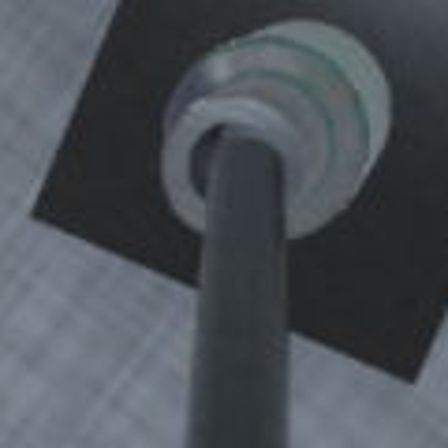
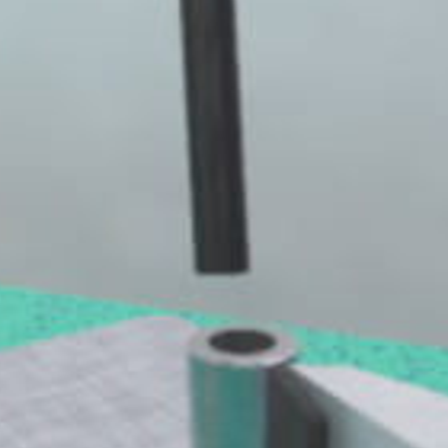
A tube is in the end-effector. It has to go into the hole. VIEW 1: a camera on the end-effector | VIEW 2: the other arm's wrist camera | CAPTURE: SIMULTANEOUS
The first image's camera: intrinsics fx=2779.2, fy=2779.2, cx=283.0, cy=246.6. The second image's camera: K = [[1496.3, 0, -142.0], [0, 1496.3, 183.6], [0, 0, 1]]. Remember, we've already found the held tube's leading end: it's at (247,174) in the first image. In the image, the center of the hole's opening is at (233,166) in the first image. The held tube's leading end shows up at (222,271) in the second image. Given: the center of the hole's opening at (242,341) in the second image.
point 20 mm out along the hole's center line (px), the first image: (212,184)
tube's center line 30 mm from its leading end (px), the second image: (210,59)
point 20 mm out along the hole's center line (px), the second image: (238,208)
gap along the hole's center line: 10 mm
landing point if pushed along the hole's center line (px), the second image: (224,339)
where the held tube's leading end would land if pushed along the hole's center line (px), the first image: (257,166)
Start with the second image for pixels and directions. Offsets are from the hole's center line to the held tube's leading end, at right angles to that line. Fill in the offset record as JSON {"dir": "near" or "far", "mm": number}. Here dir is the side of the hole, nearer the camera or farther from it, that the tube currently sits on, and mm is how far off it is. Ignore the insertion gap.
{"dir": "far", "mm": 1}
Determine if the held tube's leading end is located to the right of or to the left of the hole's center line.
left
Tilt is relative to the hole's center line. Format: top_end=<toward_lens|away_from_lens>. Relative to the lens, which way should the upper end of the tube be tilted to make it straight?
top_end=toward_lens
